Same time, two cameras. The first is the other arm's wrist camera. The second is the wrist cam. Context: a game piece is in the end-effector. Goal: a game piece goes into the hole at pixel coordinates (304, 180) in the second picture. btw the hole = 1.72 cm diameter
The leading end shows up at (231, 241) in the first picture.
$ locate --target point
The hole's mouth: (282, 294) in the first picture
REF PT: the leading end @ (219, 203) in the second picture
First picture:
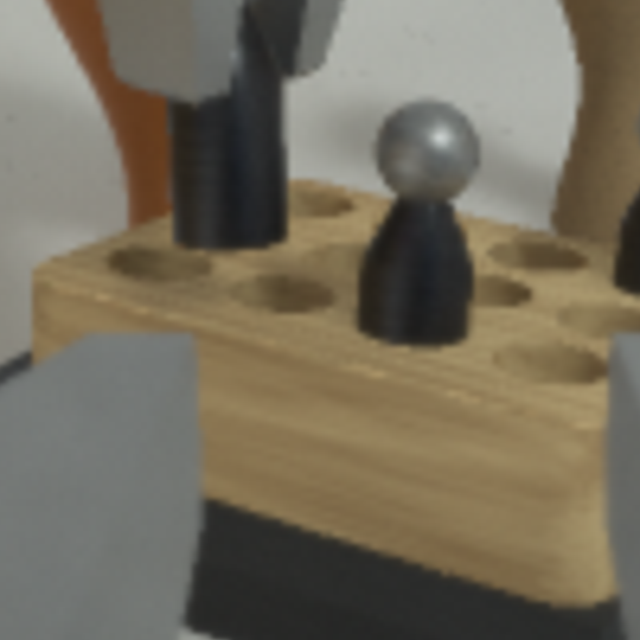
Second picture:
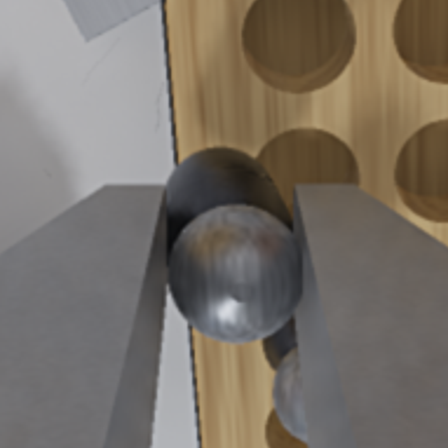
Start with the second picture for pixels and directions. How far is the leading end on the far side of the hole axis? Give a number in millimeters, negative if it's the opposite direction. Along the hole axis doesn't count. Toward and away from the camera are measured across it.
-2

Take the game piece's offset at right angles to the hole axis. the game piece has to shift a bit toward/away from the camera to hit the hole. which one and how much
away, 2 mm

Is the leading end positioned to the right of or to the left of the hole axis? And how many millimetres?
13 mm left

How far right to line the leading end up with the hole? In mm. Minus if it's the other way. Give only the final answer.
+13

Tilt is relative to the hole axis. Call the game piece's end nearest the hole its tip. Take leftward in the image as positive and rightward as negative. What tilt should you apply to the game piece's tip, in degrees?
-4°

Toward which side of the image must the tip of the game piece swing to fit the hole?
Right

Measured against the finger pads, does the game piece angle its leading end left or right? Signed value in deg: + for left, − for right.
+3

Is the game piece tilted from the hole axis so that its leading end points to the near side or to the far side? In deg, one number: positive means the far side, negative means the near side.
+8

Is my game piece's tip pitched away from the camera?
Yes.
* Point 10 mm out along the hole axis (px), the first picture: (285, 231)
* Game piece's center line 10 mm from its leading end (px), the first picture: (228, 172)
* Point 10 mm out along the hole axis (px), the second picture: (310, 201)
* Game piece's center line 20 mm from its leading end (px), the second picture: (226, 233)
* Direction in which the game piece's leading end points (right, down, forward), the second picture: [-0.06, -0.21, 0.98]
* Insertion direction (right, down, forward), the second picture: [-0.01, -0.34, 0.94]
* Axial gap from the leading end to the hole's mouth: 11 mm
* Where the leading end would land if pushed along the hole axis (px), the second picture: (219, 179)
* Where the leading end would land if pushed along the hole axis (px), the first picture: (227, 314)
